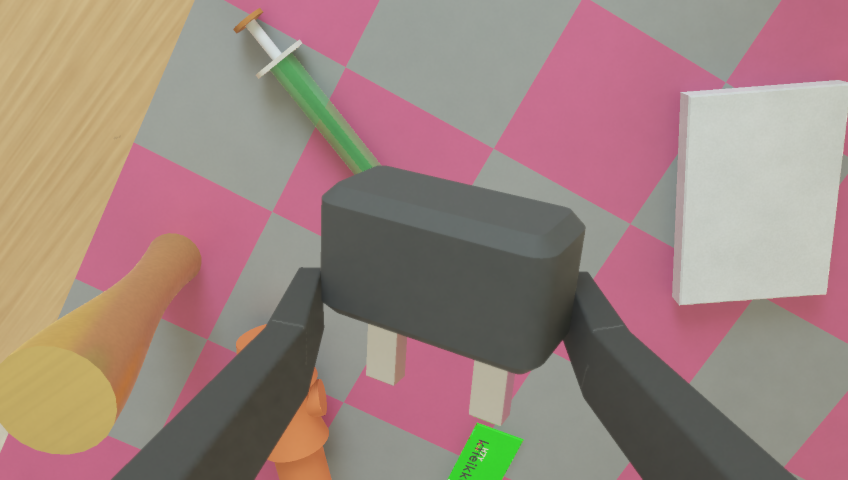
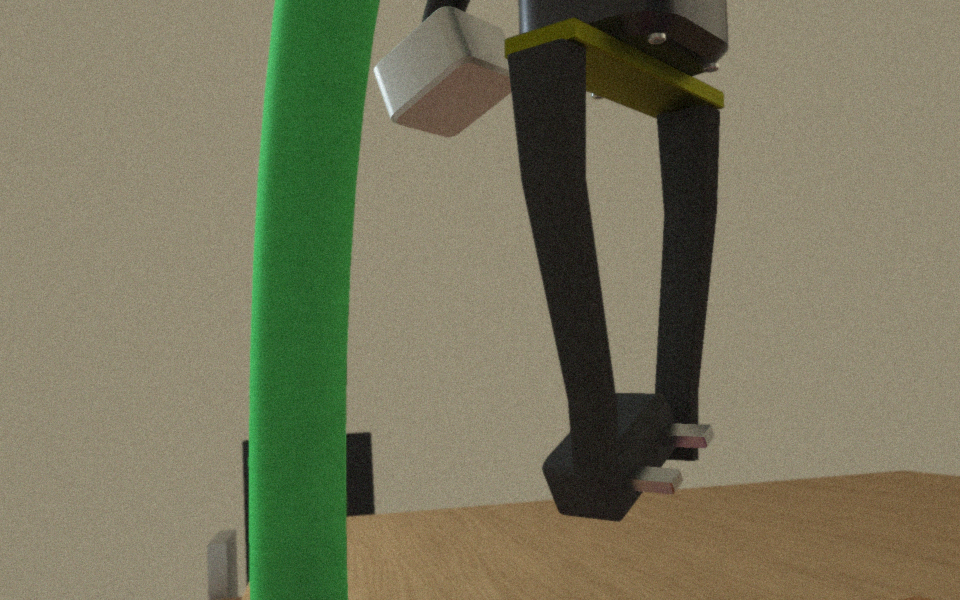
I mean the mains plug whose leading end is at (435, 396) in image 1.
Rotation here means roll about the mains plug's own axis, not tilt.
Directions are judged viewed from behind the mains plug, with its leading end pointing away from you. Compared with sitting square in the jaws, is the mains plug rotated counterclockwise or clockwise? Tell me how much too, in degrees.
29.5° clockwise
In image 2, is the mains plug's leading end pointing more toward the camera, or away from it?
toward
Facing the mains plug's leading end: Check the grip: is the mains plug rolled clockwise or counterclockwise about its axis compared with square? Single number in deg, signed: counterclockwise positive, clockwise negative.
29.5
